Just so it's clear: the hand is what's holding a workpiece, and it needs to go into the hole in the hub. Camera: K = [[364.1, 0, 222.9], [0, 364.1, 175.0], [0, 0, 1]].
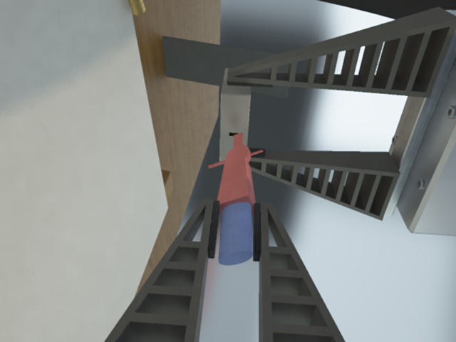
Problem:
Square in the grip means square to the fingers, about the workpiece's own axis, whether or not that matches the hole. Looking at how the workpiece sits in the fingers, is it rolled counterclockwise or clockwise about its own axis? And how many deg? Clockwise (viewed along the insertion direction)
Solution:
Hard to tell from this view: probably between 0° and 31° counterclockwise. A closer look or another angle would help.
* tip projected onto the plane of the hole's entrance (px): (238, 131)
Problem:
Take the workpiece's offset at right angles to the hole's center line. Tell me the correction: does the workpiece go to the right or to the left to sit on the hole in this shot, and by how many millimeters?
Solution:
To the left, 2.2 millimeters
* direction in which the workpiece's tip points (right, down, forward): [0.05, -0.57, 0.82]
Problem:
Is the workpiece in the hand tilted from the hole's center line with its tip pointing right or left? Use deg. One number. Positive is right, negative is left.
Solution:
-1
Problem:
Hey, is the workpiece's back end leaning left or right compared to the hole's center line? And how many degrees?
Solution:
right, 1°
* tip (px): (238, 135)
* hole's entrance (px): (233, 134)
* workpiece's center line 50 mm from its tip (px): (236, 212)
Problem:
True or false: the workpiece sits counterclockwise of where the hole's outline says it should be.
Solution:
True.
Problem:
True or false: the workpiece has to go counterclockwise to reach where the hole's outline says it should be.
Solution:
False.
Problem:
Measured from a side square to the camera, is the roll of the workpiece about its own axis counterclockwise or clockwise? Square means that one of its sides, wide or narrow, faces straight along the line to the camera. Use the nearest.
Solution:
counterclockwise
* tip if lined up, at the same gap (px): (233, 137)
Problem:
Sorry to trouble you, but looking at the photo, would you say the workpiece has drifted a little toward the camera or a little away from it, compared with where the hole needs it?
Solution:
toward
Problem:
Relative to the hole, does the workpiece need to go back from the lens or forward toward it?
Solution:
Back from the lens, 1.5 mm.
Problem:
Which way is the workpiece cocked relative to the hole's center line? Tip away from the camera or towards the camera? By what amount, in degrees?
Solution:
away, 1°
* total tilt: 2°
